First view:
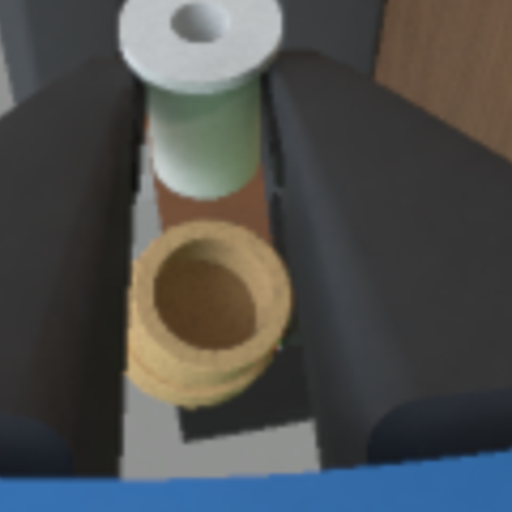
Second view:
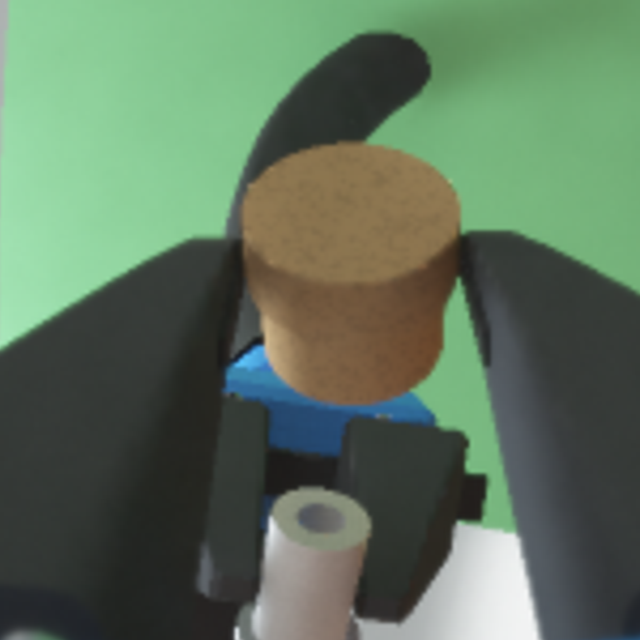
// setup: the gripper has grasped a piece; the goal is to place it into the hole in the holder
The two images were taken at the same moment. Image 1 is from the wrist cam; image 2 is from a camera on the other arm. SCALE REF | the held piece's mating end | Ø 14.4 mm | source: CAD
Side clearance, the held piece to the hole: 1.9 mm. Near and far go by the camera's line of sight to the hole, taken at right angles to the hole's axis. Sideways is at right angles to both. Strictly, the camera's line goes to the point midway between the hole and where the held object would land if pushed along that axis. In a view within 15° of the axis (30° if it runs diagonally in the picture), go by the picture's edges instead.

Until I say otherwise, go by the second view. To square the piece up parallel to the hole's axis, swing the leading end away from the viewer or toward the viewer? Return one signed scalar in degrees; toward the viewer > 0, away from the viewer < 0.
16.3
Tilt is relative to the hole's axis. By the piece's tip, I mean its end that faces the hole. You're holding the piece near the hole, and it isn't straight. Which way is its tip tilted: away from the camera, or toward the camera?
away
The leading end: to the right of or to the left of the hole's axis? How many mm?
left, 6 mm
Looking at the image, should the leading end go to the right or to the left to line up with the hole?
right
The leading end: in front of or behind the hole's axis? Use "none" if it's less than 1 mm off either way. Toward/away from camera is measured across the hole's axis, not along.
in front
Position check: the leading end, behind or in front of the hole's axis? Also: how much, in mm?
in front, 12 mm
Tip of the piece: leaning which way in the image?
Right
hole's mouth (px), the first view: (212, 293)
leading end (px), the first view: (206, 155)
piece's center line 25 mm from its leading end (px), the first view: (200, 26)
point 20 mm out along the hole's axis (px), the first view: (236, 256)
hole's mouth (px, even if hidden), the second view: (354, 340)
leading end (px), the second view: (321, 518)
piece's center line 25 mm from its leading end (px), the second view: (297, 636)
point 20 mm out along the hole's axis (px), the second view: (356, 430)
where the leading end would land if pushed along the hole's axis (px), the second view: (313, 408)
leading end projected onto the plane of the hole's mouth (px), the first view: (180, 216)
